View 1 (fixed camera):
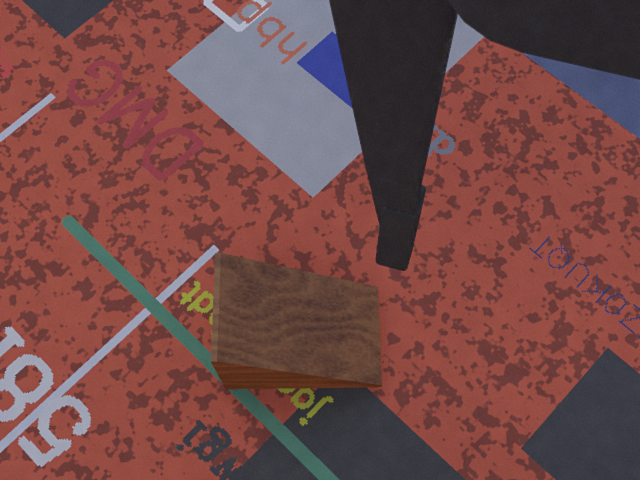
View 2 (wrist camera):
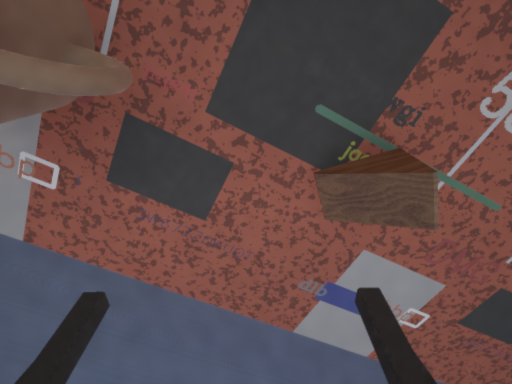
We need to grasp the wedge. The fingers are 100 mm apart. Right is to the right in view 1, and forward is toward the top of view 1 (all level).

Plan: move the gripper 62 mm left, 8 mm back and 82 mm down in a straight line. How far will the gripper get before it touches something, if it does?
About 70 mm
